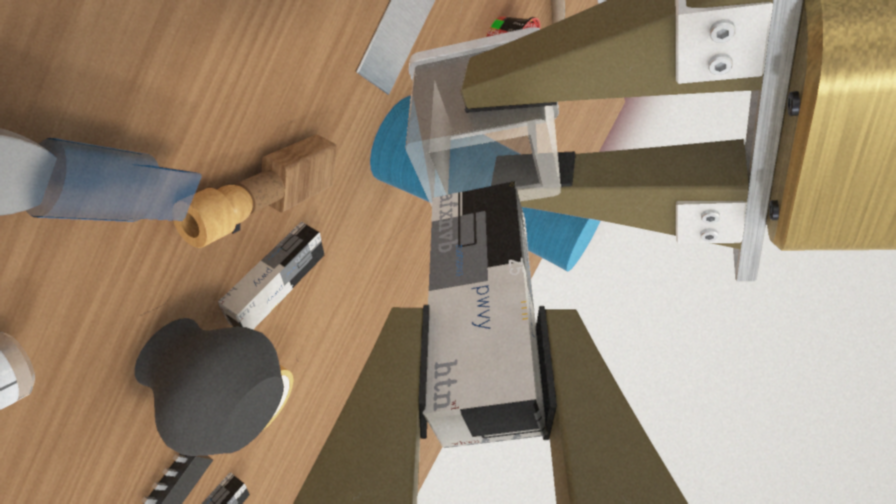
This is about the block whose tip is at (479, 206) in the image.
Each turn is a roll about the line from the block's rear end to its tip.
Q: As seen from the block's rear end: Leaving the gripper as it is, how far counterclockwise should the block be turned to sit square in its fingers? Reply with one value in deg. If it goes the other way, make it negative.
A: -15
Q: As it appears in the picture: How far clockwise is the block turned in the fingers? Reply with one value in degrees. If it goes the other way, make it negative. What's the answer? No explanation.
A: -15
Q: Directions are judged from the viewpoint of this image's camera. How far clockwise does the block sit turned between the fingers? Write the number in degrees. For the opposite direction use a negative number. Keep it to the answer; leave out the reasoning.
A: -15
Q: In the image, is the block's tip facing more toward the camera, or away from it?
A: away
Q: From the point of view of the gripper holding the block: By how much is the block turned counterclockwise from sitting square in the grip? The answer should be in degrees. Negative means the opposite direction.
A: 15
